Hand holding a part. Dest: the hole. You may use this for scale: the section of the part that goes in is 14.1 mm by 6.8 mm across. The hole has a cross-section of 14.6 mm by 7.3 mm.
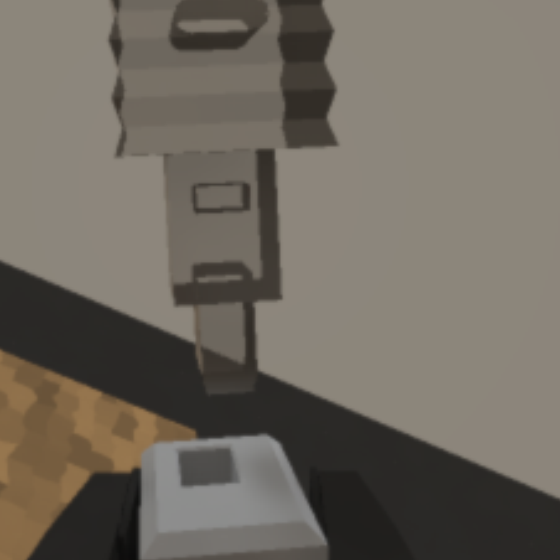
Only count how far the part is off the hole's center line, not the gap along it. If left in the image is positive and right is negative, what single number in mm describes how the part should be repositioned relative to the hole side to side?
+3.0 mm
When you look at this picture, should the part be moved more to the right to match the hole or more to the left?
left
